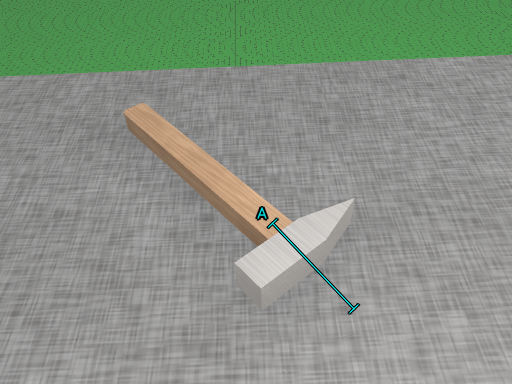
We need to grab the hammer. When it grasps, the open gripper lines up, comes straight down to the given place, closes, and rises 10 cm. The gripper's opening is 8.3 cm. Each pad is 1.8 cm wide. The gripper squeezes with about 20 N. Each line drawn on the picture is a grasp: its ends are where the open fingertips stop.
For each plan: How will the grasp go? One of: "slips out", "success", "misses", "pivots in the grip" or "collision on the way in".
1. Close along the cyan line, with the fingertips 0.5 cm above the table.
collision on the way in
